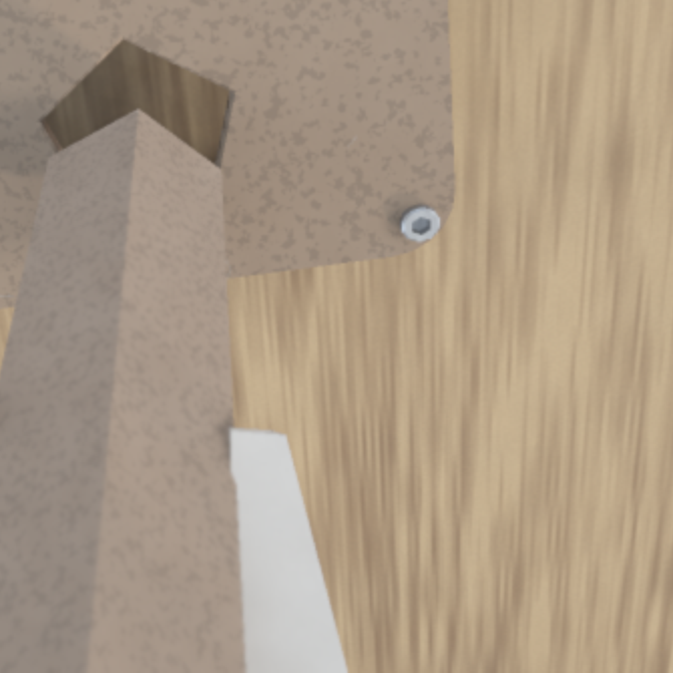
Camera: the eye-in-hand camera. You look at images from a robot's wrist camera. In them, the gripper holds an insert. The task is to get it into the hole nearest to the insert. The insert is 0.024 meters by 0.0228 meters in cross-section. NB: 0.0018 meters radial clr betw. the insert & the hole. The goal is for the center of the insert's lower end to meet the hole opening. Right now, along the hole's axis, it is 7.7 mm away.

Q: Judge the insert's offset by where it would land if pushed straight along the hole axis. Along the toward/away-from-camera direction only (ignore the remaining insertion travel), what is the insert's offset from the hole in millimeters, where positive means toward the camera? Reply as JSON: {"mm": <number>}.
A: {"mm": -4.6}
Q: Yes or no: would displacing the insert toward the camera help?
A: Yes
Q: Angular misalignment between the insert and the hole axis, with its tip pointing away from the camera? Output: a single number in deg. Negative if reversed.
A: -9.2
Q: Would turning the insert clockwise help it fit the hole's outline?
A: No.
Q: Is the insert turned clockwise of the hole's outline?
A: Yes.
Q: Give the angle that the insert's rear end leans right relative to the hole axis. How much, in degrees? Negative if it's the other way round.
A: -1.3
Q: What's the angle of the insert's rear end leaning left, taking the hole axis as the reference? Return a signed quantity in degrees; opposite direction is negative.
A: 1.3
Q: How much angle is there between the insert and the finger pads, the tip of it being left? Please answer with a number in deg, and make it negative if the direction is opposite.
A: -1.1
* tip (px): (133, 186)
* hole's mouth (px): (140, 136)
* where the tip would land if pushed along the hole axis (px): (134, 165)
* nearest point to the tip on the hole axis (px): (139, 157)
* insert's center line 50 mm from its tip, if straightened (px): (122, 404)
